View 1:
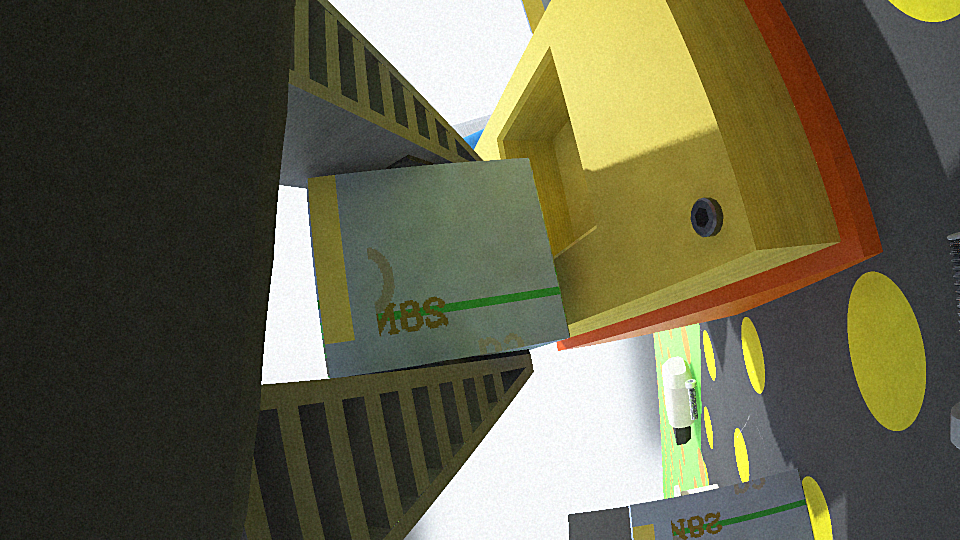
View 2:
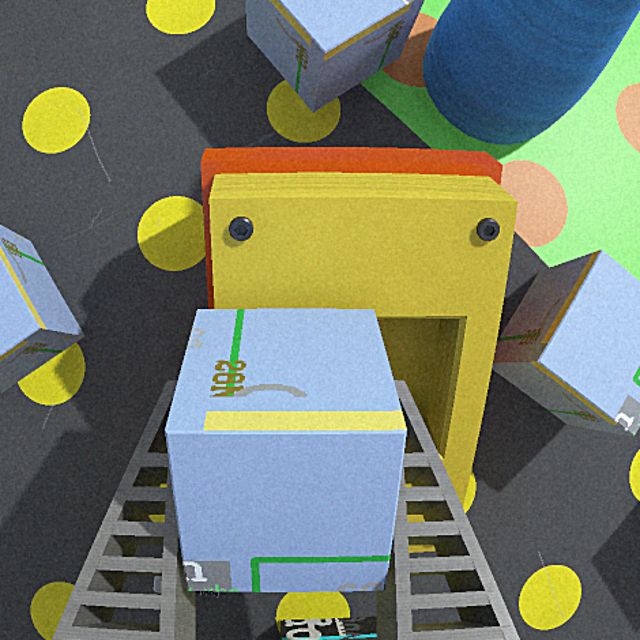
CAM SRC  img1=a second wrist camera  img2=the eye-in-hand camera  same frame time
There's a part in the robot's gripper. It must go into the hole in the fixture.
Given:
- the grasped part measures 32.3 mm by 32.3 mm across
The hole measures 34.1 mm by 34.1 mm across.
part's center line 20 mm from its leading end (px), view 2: [285, 445]
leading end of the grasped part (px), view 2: [285, 383]
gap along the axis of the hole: 4.2 mm
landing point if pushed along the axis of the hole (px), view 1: [541, 265]
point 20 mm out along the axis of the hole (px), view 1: [438, 176]
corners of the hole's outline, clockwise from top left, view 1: [549, 53], [592, 224], [523, 275], [498, 140]
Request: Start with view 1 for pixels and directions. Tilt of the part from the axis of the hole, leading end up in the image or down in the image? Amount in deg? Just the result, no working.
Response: 3° up
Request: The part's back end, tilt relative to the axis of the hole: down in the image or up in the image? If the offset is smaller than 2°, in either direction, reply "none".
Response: down
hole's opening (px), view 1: [536, 173]
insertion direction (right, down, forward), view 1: [0.96, -0.09, 0.27]
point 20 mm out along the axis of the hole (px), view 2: [386, 456]
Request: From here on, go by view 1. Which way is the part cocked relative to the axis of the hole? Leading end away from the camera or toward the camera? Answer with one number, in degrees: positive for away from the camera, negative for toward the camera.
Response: -1
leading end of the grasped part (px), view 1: [522, 267]
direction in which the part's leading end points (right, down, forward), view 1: [0.96, -0.13, 0.25]
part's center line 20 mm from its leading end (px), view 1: [423, 281]
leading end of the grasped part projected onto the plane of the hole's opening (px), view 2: [285, 372]
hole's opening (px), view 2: [371, 395]
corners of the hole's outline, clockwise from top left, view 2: [288, 322], [461, 320], [440, 456], [288, 461]
